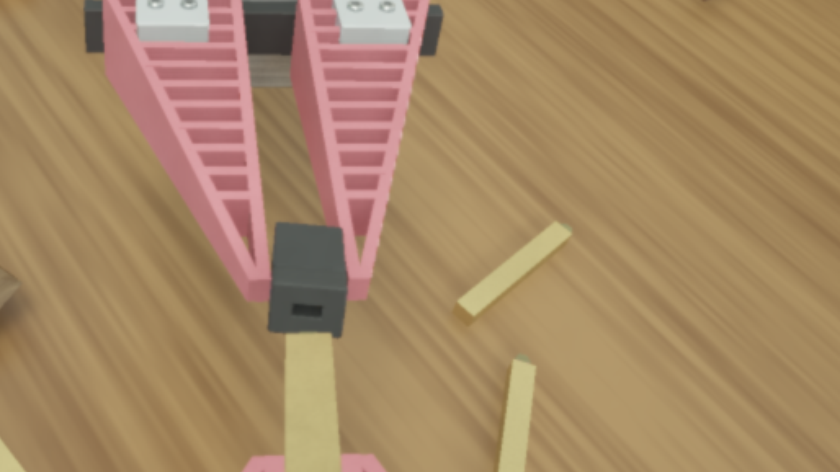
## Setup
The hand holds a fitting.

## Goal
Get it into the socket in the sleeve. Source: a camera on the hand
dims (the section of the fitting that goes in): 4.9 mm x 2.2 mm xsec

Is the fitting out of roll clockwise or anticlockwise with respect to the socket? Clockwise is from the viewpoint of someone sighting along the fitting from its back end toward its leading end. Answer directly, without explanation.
anticlockwise
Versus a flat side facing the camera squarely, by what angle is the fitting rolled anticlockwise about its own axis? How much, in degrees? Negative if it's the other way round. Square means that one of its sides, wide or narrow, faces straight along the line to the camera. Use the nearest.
0
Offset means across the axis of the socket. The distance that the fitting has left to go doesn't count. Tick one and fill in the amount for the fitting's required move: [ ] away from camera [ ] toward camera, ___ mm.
Away from camera, 1.5 mm
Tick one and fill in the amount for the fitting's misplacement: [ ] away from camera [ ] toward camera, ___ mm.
Toward camera, 1.5 mm
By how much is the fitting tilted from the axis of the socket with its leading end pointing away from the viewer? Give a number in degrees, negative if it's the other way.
3
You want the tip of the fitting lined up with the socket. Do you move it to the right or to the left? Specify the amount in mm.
left, 0.2 mm
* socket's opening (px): (307, 311)
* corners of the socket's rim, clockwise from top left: (293, 304), (322, 307), (321, 318), (292, 316)
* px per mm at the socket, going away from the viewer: 4.9
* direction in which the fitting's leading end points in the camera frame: [0.03, -0.36, 0.93]
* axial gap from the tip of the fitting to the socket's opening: 9.6 mm
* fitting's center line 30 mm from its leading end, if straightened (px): (309, 459)
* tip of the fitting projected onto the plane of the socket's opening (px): (308, 304)
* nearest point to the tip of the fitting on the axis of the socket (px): (307, 343)
